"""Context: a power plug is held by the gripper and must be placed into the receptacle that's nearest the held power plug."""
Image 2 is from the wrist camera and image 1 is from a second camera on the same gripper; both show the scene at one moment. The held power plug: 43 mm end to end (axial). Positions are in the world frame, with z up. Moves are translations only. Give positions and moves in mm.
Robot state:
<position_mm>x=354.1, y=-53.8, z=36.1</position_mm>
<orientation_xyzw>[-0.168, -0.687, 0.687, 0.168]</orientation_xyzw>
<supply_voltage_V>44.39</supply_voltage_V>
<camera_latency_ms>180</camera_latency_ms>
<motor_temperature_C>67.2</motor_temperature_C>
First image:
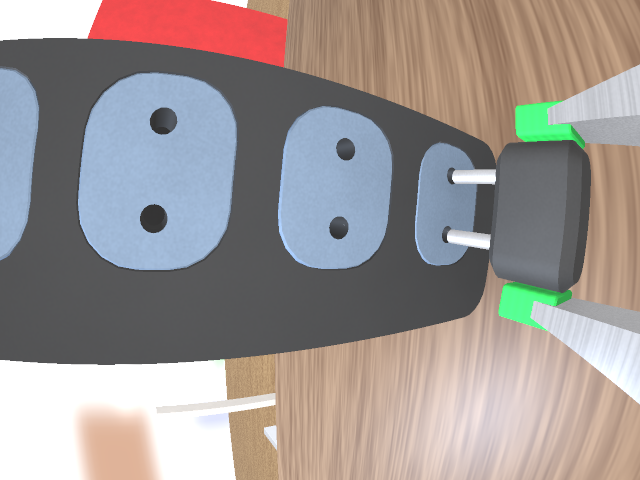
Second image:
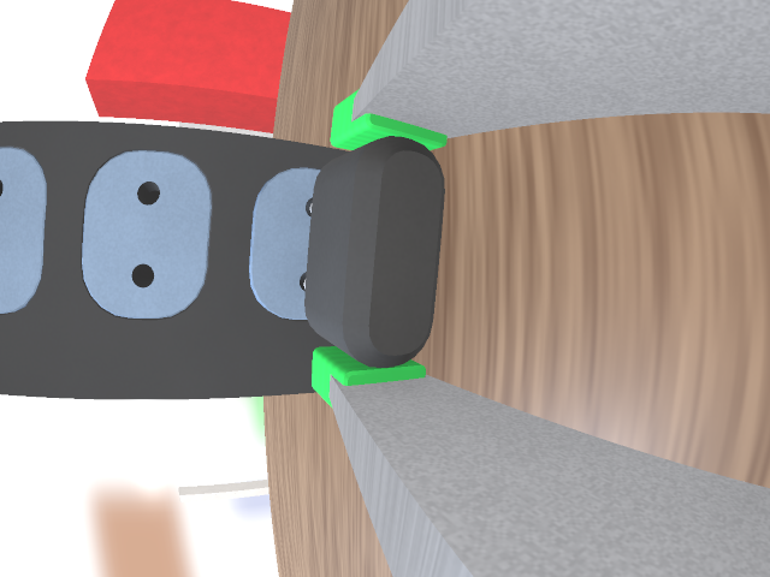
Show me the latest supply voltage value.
44.39 V
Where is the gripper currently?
x=354.1, y=-53.8, z=36.1
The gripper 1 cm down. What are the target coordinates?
x=354.1, y=-53.8, z=26.1
